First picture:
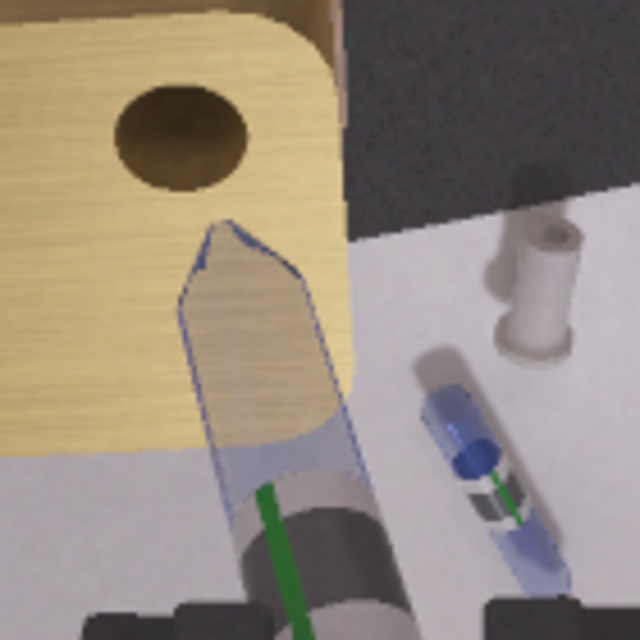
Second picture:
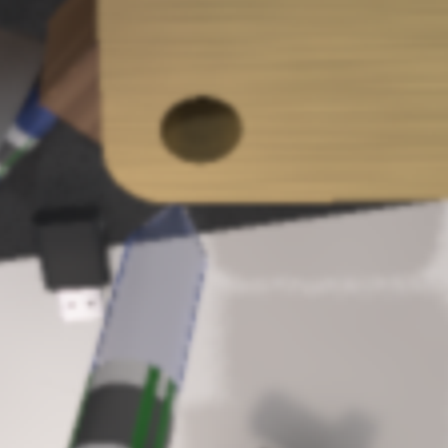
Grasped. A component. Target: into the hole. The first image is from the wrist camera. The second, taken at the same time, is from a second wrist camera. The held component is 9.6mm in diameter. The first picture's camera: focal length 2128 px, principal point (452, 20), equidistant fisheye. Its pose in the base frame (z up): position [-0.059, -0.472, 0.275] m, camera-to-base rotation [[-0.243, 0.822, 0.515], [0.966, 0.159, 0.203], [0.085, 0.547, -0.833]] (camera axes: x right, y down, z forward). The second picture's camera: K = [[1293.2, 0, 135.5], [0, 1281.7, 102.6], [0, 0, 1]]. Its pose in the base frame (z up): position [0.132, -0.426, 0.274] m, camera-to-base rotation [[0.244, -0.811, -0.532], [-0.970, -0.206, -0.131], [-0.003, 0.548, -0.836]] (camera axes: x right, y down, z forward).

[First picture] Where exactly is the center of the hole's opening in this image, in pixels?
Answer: (181, 138)
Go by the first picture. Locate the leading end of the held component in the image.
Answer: (222, 231)
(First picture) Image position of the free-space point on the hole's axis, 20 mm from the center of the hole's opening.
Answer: (176, 301)
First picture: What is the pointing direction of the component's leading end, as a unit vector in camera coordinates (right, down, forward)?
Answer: [-0.25, -0.53, 0.81]
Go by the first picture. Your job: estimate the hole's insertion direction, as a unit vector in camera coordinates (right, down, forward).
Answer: [-0.09, -0.55, 0.83]
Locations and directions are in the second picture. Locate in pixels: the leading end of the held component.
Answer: (176, 211)
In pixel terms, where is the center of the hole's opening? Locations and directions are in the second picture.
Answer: (201, 130)
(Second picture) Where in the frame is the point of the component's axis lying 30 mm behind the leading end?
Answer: (133, 389)
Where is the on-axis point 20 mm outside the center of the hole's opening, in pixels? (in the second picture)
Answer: (207, 226)
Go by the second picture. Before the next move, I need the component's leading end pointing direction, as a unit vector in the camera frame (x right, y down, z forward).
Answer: [0.17, -0.54, 0.82]
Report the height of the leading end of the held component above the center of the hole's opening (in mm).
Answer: 15 mm
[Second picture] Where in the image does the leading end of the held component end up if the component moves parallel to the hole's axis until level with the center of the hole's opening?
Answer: (173, 142)
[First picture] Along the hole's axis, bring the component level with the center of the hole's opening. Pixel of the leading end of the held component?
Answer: (223, 116)
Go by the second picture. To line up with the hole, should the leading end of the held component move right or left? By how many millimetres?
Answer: Right, 4 mm
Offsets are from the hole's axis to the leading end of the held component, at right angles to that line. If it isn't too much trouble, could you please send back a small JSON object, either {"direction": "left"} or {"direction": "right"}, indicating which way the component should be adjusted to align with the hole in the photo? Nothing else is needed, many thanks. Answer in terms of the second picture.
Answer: {"direction": "right"}
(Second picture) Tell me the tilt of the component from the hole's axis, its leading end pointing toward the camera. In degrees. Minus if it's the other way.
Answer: -1
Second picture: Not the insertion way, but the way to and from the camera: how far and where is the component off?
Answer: 2 mm too far from the camera
